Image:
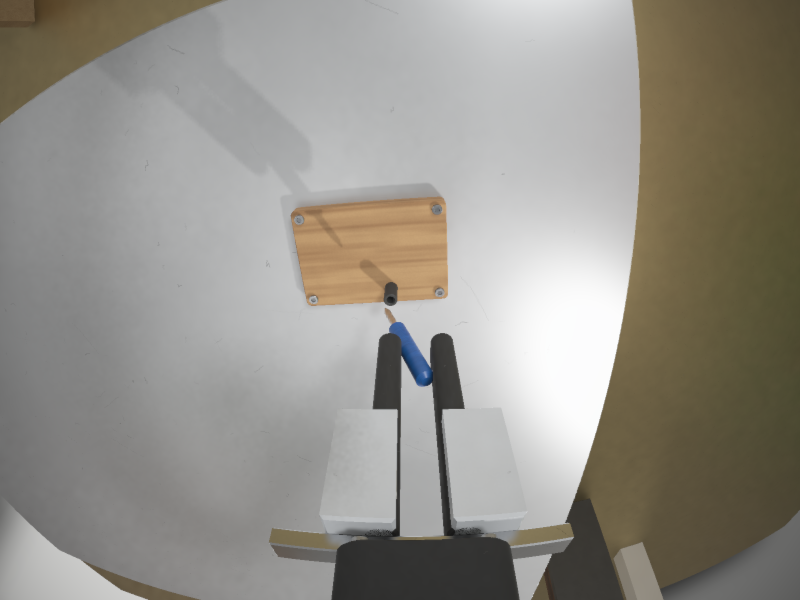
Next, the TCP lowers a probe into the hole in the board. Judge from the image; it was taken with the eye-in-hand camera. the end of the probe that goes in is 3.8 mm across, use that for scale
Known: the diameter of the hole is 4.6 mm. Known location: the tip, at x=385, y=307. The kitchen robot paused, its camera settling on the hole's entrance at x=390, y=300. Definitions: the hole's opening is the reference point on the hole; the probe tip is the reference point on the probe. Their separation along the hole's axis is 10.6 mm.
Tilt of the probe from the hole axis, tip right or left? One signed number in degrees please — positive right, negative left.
-17
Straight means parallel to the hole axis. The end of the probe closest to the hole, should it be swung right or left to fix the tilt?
It should be swung right.
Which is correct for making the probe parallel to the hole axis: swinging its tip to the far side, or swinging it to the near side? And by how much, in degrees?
3° to the near side
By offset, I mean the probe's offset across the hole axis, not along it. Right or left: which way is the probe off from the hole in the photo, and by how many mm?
Left, 2.7 mm
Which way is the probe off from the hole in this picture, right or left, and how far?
Left, 2.7 mm
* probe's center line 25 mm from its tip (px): x=397, y=330
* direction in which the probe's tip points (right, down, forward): [-0.30, -0.43, 0.85]
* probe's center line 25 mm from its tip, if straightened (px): x=383, y=332
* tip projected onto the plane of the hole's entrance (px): x=385, y=298
